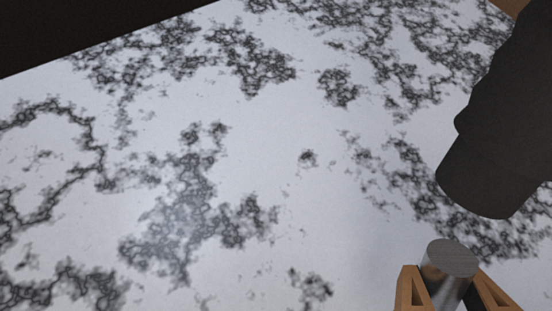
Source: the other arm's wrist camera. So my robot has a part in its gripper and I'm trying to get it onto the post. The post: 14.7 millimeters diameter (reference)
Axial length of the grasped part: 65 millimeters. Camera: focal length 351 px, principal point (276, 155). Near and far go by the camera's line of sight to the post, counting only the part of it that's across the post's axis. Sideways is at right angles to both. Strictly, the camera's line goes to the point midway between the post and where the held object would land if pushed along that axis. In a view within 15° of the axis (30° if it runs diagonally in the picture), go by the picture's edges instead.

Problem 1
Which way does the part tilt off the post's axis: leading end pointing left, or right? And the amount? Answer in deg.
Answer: left, 10.4 degrees

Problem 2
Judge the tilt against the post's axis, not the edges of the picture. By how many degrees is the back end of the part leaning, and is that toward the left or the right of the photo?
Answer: 10.4°, toward the right.

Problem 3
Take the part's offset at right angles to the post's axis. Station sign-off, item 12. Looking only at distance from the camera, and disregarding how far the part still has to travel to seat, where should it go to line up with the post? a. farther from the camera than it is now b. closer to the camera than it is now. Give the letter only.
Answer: a

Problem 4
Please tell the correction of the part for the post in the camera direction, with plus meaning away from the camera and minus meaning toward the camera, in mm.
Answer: +3.8 mm

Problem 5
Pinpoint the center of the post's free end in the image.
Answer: (452, 256)

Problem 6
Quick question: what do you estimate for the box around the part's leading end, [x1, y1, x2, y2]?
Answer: [434, 164, 513, 220]

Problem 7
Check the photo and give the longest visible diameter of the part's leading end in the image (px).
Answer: 89 px

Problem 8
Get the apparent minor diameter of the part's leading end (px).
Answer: 39 px

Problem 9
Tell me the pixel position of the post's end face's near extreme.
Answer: (445, 272)

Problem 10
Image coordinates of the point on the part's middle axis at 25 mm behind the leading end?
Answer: (537, 105)

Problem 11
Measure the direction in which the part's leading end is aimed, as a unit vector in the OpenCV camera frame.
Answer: [-0.21, 0.77, 0.60]

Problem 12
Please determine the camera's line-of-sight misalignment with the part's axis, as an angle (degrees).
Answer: 60.9 degrees

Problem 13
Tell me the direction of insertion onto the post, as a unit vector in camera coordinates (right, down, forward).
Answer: [-0.02, 0.82, 0.57]

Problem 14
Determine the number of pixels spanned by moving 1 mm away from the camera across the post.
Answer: 2.3

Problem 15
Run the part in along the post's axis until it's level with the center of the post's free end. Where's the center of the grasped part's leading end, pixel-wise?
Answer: (441, 261)

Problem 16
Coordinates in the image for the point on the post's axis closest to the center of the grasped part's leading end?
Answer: (485, 186)
